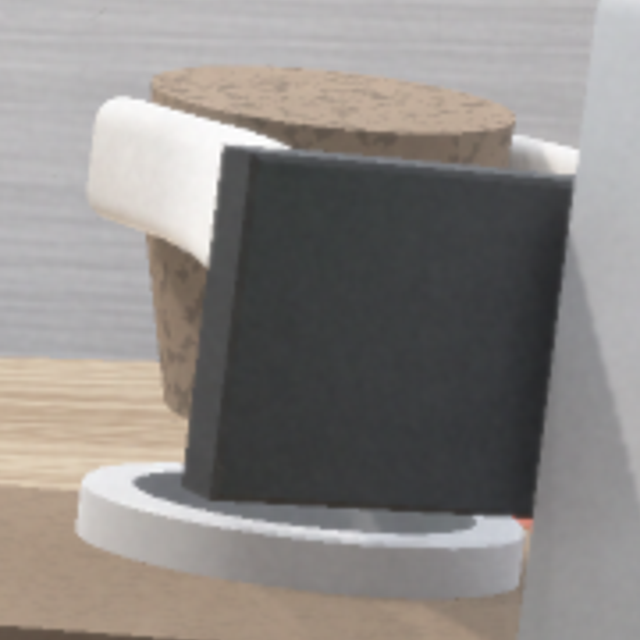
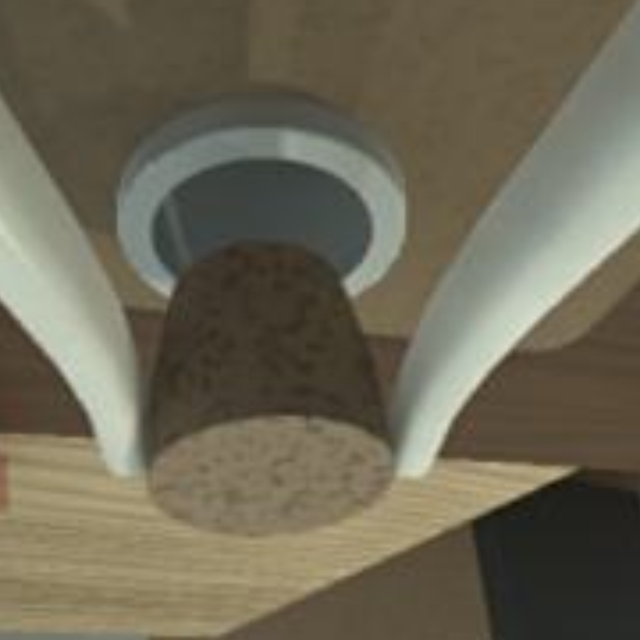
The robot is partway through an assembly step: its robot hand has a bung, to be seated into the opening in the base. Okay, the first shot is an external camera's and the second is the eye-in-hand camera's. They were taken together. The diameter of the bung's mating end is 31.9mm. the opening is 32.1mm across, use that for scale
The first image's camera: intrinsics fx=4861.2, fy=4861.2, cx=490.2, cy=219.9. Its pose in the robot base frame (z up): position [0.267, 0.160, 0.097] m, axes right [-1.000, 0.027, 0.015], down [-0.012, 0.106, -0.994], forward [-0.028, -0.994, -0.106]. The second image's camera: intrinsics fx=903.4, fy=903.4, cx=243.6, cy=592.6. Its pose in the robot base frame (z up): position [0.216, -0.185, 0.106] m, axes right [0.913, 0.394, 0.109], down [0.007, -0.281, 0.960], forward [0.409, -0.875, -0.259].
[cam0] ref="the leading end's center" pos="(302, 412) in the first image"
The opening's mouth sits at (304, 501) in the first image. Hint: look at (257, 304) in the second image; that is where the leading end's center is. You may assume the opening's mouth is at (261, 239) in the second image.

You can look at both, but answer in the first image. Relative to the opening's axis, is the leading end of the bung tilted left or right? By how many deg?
right, 1 deg

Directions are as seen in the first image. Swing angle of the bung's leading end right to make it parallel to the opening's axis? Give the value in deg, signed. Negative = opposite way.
-1

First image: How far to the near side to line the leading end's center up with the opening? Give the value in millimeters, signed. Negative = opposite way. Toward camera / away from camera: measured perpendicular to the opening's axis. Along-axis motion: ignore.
4.3

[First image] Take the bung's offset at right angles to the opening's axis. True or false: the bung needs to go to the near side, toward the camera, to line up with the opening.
True

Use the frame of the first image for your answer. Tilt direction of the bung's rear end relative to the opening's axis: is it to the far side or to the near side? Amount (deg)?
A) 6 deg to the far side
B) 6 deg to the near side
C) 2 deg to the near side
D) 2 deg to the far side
B

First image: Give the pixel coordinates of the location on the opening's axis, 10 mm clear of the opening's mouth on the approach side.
(317, 394)

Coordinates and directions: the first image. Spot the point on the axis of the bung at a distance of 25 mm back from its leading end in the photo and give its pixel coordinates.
(328, 149)

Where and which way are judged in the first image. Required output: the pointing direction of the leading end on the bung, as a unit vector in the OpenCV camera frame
[-0.11, 0.98, 0.18]

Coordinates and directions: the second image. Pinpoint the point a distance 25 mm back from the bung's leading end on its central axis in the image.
(268, 453)

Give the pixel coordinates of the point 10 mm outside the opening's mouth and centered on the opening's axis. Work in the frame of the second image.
(262, 299)

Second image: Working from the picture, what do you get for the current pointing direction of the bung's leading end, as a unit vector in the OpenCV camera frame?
[-0.06, -0.93, 0.36]

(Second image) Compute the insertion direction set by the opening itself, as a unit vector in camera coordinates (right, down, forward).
[0.00, -0.96, 0.28]

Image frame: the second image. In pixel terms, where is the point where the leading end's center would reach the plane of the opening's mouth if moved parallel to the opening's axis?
(257, 259)

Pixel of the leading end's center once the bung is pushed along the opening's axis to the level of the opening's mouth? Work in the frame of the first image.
(292, 493)

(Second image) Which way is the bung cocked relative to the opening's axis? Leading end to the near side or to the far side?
far side

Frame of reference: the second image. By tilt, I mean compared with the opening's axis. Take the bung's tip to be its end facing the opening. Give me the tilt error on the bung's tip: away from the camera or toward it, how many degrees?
Away from the camera, 5°
